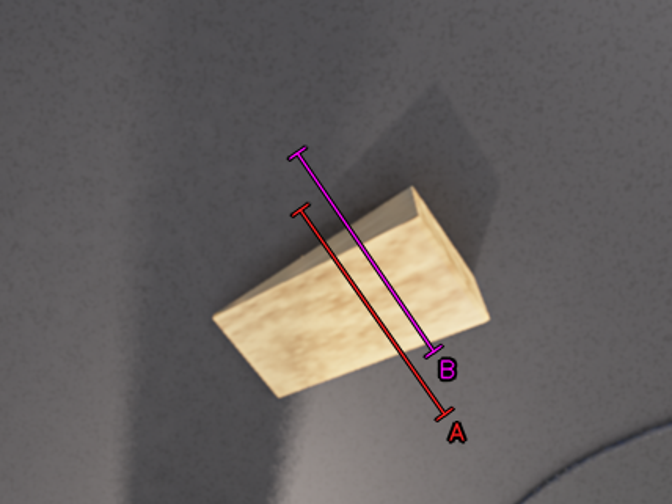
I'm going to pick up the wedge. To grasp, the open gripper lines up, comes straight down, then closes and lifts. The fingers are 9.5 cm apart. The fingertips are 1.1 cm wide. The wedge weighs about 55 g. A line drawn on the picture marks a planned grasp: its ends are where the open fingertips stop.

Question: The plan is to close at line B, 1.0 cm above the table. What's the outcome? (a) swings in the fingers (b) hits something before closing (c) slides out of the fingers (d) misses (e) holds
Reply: e
